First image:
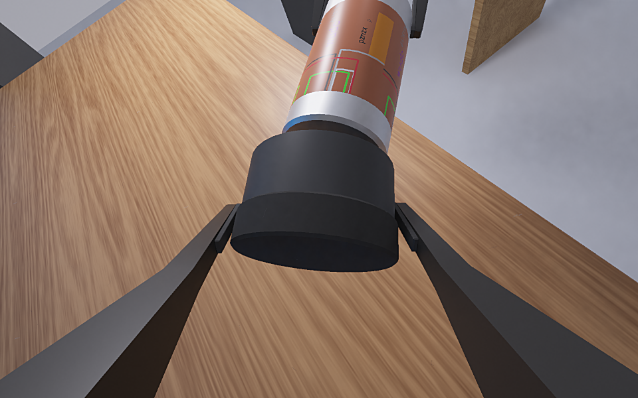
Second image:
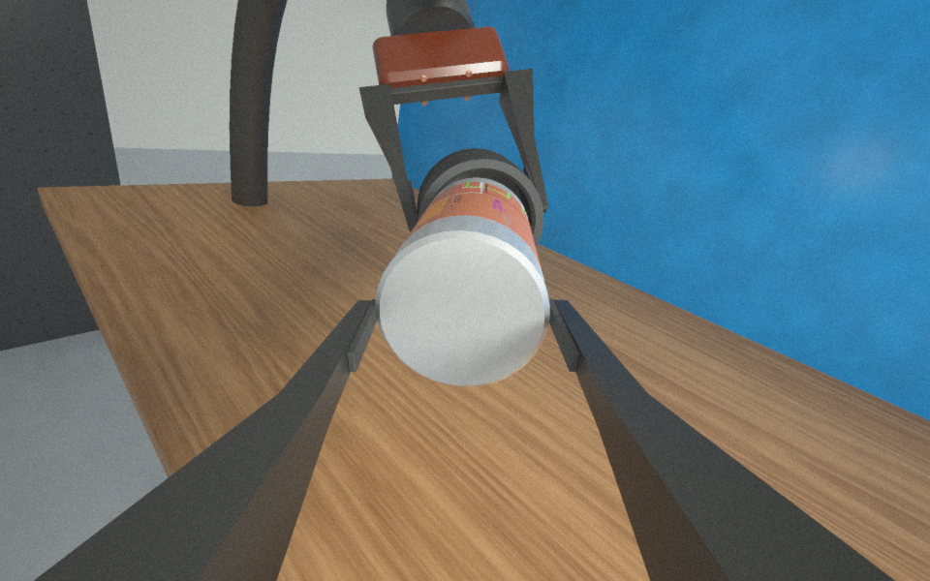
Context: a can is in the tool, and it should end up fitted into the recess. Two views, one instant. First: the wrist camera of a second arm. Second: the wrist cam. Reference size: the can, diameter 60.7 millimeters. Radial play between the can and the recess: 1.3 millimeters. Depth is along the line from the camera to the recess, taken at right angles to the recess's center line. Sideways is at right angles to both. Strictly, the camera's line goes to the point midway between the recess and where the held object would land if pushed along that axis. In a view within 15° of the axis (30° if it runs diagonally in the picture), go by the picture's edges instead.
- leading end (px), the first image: (332, 152)
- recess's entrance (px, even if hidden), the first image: (321, 172)
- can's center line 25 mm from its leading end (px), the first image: (341, 117)
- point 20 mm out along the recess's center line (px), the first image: (324, 142)
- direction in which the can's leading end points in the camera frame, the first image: [-0.25, 0.90, -0.35]
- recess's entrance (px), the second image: (481, 224)
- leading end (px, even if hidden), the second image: (476, 230)
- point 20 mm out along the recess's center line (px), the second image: (485, 234)
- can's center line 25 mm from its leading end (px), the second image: (473, 243)
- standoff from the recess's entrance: 12.9 mm
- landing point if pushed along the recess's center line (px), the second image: (473, 224)
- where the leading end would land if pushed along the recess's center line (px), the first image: (330, 172)
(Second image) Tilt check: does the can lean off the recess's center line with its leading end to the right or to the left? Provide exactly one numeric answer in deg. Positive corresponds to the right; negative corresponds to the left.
8
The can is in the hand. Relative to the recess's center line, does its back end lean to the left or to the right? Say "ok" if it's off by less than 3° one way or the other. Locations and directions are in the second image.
left
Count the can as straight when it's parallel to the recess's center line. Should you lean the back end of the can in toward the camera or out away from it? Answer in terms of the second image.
away
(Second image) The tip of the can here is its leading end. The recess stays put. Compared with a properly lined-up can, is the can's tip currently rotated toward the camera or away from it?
The tip is rotated 4° away from the camera.
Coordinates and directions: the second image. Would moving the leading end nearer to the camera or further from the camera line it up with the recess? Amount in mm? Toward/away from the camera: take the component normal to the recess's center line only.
further, 2.1 mm
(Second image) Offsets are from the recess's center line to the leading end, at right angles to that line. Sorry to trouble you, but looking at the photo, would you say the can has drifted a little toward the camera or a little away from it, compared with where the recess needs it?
toward
